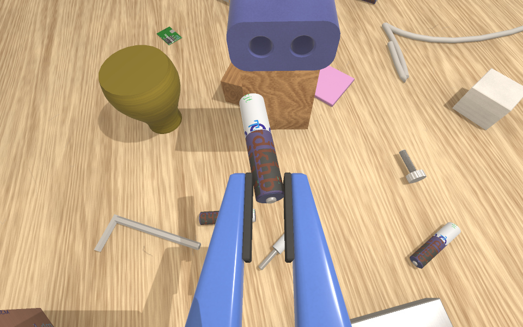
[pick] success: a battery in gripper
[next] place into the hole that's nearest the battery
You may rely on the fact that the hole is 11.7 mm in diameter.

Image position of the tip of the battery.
(251, 101)
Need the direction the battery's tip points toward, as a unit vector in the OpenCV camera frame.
[-0.18, -0.88, 0.45]
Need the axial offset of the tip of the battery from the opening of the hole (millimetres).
39.2 mm
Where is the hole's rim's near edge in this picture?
(261, 37)
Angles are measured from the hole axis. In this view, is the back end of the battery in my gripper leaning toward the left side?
No
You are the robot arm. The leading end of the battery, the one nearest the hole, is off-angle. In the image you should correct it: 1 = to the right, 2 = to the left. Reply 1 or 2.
1
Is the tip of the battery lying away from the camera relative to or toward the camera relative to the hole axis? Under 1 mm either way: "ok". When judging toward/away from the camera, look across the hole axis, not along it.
Toward
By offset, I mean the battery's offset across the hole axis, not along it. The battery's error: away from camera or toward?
Toward the camera.
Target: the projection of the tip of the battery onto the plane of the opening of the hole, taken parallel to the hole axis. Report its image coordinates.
(253, 37)
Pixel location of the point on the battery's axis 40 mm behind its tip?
(268, 188)
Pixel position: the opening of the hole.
(260, 47)
